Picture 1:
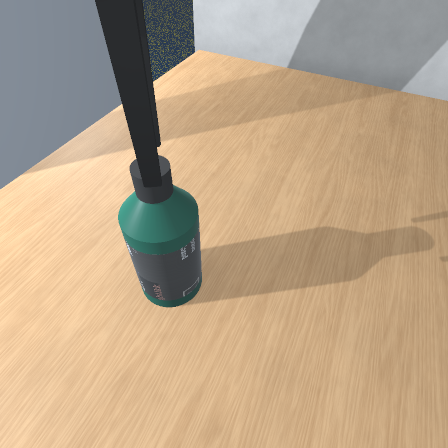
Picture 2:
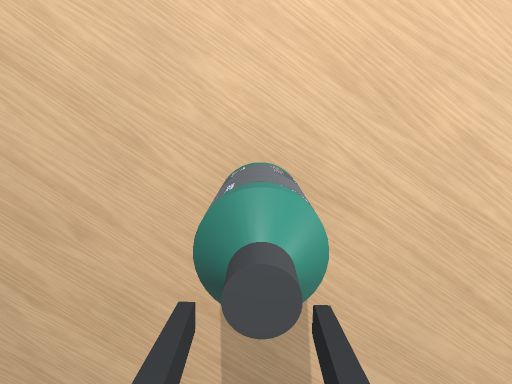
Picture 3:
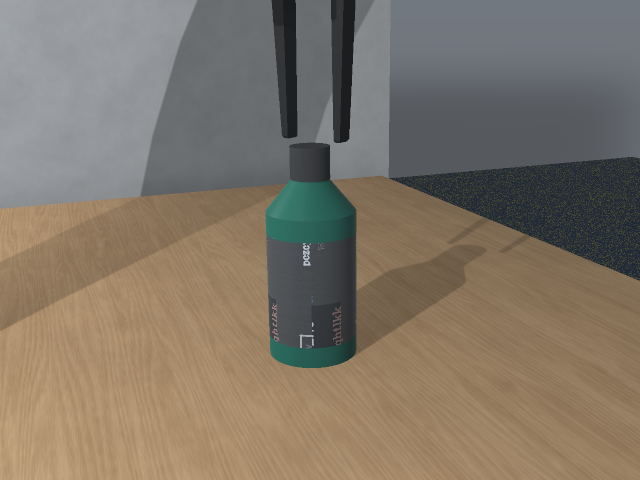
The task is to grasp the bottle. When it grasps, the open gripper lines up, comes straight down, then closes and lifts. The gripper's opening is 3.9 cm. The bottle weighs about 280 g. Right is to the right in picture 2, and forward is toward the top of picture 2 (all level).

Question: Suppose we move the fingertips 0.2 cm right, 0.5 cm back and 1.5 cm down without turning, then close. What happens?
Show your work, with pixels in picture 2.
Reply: Open fingertips: [207, 306] and [311, 309]
Their height above the table: 14.1 cm
Way in: clear.
The fingers overlap it by 1.1 cm from their tips.
Width at the pads: 2.7 cm
Once gripped, the pads press on it about 10° from head-on.
Weight: about 280 g
Center of mass: [260, 227], 0.8 cm horizontally from the middle of where it's gripped
The pads can hold that.
Answer: It's held firmly, and lifts cleanly.
